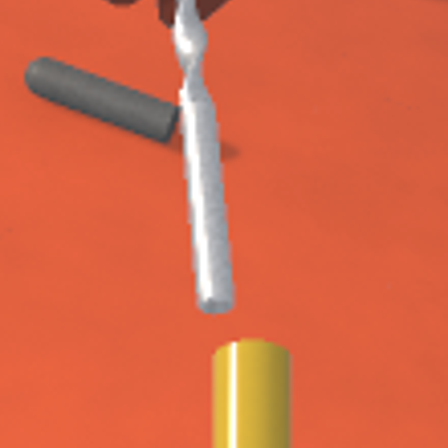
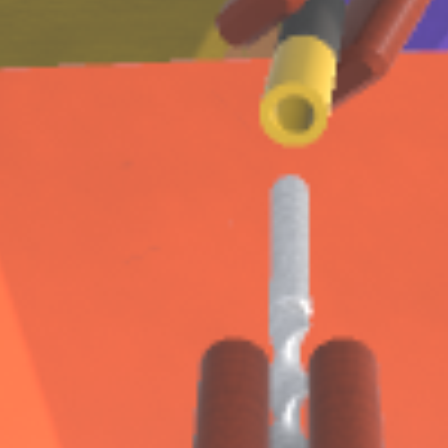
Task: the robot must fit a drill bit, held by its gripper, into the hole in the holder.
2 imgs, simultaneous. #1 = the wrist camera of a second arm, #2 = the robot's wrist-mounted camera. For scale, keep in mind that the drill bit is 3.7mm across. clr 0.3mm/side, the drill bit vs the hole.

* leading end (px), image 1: (216,307)
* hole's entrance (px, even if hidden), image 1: (252,357)
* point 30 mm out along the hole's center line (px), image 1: (252,96)
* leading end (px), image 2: (289,189)
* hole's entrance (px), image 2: (293,114)
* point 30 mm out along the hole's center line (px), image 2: (265,246)
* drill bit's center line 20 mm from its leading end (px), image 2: (289,293)
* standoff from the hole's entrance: 7.3 mm
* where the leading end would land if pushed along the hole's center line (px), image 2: (295,160)
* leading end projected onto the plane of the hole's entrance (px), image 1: (216,374)
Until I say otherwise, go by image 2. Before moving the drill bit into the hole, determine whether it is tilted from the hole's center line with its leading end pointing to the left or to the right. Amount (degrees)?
left, 5 degrees
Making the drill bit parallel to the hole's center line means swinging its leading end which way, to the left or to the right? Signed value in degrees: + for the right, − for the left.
5
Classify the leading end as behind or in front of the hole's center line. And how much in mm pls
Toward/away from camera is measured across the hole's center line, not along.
behind, 5.1 mm
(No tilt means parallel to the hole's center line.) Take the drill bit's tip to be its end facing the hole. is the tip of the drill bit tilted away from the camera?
no
